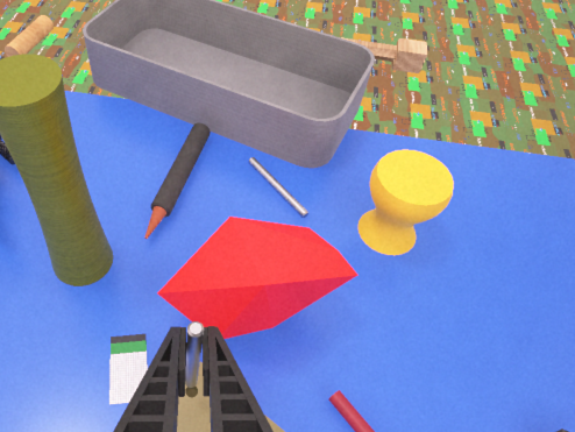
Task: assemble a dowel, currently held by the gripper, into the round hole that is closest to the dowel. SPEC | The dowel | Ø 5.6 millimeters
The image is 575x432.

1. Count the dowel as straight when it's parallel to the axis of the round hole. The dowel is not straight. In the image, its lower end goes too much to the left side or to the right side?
left

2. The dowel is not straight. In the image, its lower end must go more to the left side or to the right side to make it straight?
right

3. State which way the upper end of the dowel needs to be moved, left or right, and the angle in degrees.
Left, 2 degrees

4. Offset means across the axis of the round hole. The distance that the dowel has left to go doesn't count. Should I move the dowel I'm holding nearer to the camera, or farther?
I should move it farther.

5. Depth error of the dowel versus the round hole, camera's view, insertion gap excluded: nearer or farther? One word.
nearer

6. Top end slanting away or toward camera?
toward

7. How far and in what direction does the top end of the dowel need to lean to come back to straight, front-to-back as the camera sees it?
2° away from the camera
